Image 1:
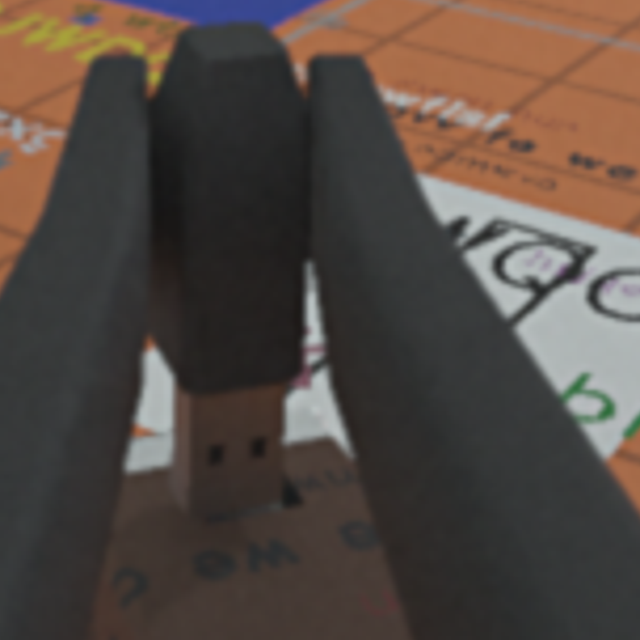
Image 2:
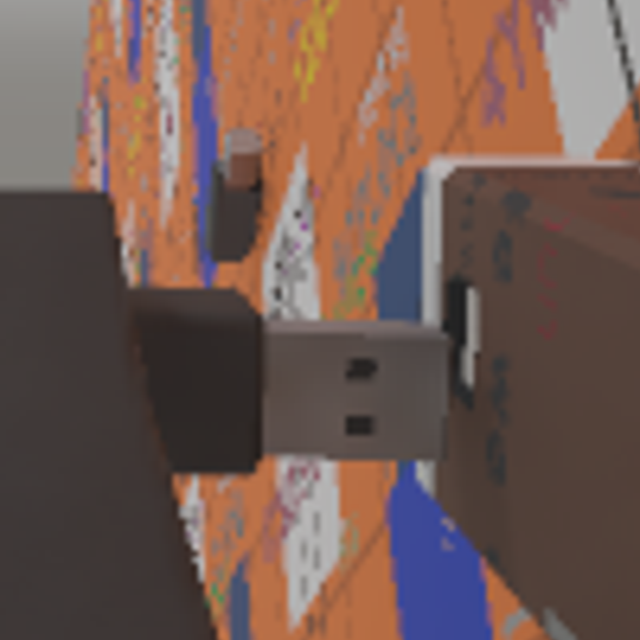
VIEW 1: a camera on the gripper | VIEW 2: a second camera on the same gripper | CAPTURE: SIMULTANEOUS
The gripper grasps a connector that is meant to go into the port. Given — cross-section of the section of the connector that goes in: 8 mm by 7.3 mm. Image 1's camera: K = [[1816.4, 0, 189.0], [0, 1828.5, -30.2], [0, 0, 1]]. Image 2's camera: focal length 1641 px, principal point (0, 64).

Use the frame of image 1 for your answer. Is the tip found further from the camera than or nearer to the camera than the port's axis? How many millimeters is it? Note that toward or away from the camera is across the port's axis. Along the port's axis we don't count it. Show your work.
Image 1: tip at (220, 487), port at (242, 487)
Image 2: tip at (435, 385), port at (458, 336)
Let g be the gap along the axis, d the offset away from image 1's camera, and s the offset to the right in image 1
s ≈ -1.8 mm
In image 1 it looks -0.1 mm out along the axis: 0.82 g + 0.57 d = -0.1
In image 2 it looks 3.2 mm across the axis (down is positive): -0.53 d - 0.85 s = 3.2
Solving: g = 2.1 mm, d = -3.2 mm
So: 3.2 mm nearer
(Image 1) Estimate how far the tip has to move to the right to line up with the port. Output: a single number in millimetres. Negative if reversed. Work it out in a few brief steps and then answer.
Tip at (220, 487), port at (242, 487)
Gap along the axis ≈ 2.0 mm
Pushed straight in, it lands at (220, 509)
Its miss has a component of 22.3 px to the left
Scale that way ≈ 12.13 px/mm
Offset = 22.3 / 12.13 = 1.8 mm
So: 1.8
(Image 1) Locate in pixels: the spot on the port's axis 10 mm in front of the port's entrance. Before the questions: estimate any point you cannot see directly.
(244, 382)
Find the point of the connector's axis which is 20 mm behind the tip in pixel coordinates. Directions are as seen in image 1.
(226, 265)
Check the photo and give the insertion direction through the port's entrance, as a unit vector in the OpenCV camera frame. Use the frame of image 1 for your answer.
[0.00, 0.95, 0.32]
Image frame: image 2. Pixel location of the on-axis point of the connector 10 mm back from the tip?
(281, 380)
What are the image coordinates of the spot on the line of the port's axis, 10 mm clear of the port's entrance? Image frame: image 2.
(307, 334)
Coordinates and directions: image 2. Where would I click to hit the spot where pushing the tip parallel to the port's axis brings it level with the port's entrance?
(466, 386)
